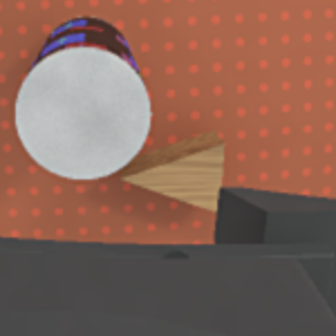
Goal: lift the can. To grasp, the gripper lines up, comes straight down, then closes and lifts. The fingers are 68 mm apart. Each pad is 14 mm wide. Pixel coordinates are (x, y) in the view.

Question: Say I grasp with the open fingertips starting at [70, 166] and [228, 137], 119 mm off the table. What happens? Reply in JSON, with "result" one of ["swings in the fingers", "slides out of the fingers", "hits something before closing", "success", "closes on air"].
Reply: {"result": "hits something before closing"}
